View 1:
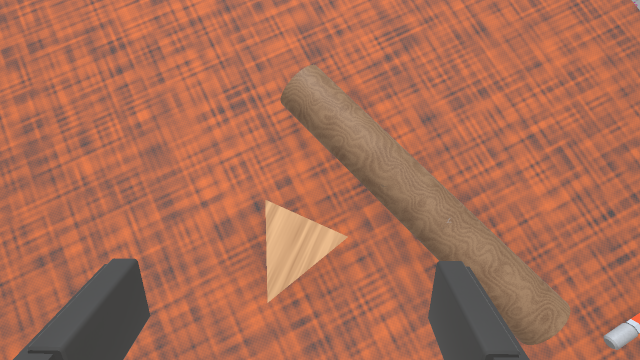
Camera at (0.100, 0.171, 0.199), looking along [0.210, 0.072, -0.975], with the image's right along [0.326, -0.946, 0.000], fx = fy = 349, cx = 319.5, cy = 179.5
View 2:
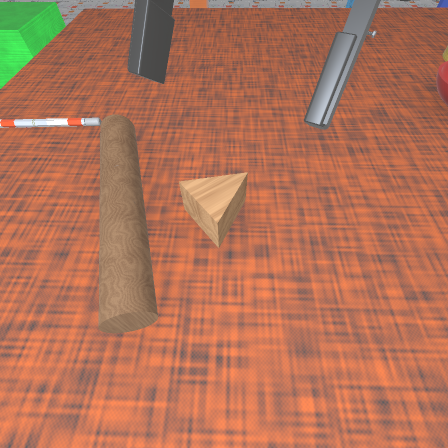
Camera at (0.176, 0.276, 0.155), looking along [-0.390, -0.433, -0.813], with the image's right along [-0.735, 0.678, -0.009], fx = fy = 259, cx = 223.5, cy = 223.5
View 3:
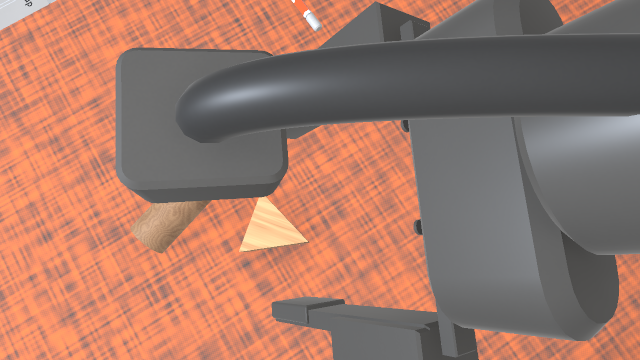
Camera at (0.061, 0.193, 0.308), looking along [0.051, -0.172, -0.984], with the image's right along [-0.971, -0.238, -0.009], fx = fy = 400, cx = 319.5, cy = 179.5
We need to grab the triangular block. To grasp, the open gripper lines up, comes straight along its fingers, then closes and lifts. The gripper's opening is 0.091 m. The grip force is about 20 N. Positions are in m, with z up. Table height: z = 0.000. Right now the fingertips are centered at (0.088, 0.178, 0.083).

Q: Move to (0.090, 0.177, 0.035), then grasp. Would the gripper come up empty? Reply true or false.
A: true

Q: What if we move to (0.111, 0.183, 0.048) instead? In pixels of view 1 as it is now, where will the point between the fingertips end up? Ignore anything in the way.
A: (302, 224)
